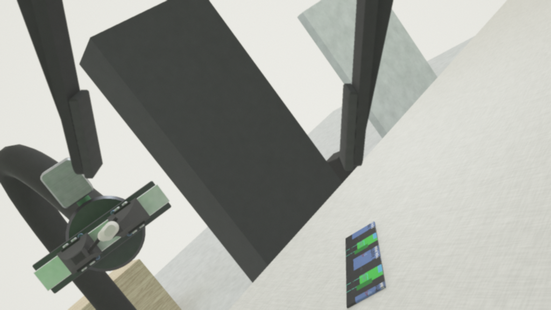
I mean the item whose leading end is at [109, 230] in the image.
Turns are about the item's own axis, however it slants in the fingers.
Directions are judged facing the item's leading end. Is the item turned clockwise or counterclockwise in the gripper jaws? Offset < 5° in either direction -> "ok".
counterclockwise

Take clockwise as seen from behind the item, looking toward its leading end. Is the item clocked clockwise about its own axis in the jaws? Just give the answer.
yes
